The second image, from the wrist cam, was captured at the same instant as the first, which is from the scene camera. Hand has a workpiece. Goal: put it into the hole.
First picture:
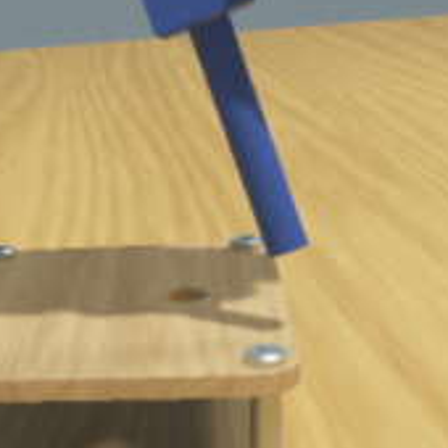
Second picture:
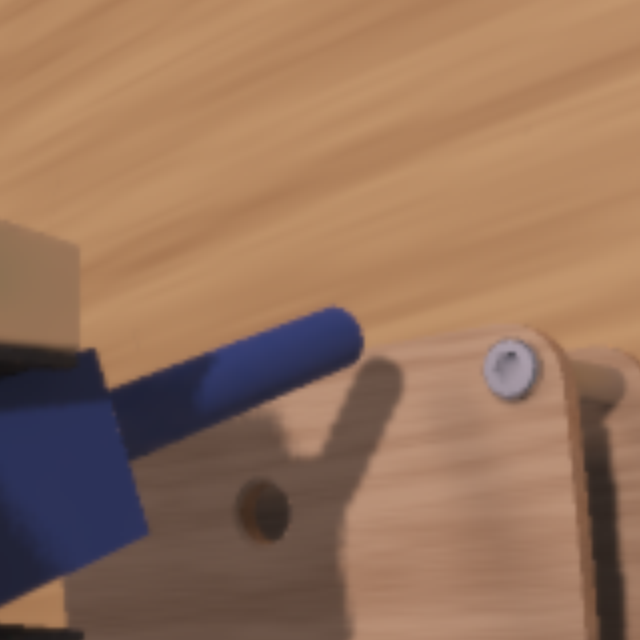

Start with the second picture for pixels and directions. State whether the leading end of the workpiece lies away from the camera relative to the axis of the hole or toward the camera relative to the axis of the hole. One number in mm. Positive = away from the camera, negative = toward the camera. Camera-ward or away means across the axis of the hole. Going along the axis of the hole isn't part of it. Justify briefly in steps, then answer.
The second picture: tip at (337, 337), hole at (261, 513)
The first picture: tip at (288, 250), hole at (184, 294)
Let g be the gap along the axis, d the offset away from the second picture's camera, and s the offset downward in the second picture
s ≈ -21.0 mm
In the second picture it looks -8.9 mm out along the axis: 0.6 g + 0.79 d + 0.08 s = -8.9
In the first picture it looks 6.6 mm out along the axis: 0.95 g + 0.3 d + 0.05 s = 6.6
Solving: g = 14.4 mm, d = -20.1 mm
So: -20.1
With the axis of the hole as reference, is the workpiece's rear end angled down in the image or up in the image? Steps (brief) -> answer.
Tip at (337, 337)
30 mm back along its center line: (142, 416)
If it were straight, that would be at (151, 308)
The difference has a component of 106.9 px down in the image
At about 10.98 px/mm, that's 106.9 / 10.98 = 9.7 mm
Its rear end leans asin(9.7 / 30) = 19° that way, so its tip points up in the image
So: Down
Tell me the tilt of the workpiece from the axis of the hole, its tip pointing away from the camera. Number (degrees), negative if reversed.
-4
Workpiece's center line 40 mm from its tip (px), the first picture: (206, 17)
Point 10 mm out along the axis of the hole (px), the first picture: (183, 243)
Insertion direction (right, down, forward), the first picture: [0.08, 0.94, 0.33]
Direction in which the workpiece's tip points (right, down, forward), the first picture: [0.36, 0.92, 0.15]
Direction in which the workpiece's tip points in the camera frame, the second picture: [0.66, -0.33, 0.68]
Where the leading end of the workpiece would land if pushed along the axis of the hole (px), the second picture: (405, 348)
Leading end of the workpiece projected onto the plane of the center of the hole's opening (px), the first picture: (288, 331)
